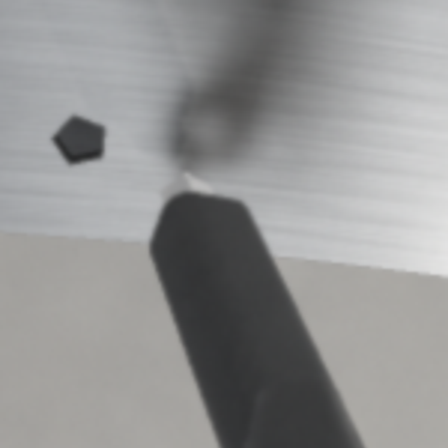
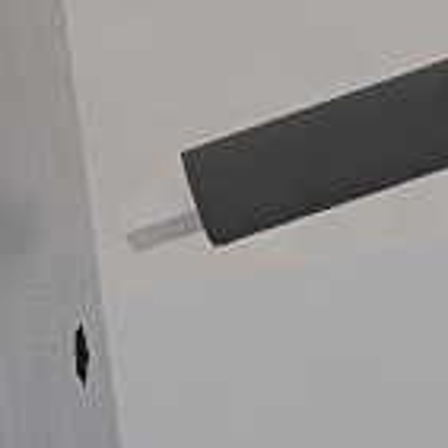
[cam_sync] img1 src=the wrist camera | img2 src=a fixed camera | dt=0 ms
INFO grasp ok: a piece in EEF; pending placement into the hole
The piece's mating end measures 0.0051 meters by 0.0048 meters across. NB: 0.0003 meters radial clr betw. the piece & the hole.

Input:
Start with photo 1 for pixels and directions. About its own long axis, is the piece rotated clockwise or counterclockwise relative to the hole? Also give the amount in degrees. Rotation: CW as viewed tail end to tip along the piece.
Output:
clockwise, 12 degrees

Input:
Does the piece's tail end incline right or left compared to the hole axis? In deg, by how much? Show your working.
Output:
Tip at [184, 194]
20 mm back along its center line: [231, 306]
If it were straight, that would be at [175, 297]
The difference has a component of 56.9 px right
At about 11.59 px/mm, that's 56.9 / 11.59 = 4.9 mm
Its tail end leans asin(4.9 / 20) = 14° that way, so its tip points left
=> right, 14 degrees

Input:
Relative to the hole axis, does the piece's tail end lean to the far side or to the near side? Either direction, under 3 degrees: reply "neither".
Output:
neither

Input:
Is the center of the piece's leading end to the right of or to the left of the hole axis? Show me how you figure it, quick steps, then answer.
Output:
Tip at [184, 194], hole at [80, 140]
Gap along the axis ≈ 4.9 mm
Pushed straight in, it lands at [186, 173]
Its miss has a component of 110.1 px right
Scale that way ≈ 9.93 px/mm
Offset = 110.1 / 9.93 = 11.1 mm
=> right

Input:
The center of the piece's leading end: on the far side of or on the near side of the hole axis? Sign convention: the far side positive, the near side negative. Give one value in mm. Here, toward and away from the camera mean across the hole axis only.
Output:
1.9

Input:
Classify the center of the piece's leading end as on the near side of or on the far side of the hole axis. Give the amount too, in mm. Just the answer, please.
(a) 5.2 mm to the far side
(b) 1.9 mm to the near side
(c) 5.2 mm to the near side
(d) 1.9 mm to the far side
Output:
d
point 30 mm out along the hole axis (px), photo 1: [42, 290]
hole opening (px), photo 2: [81, 354]
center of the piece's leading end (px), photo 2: [125, 225]
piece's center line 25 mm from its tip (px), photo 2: [388, 134]
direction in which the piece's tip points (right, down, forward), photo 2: [-0.93, 0.32, 0.19]
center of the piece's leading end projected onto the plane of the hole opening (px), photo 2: [72, 229]
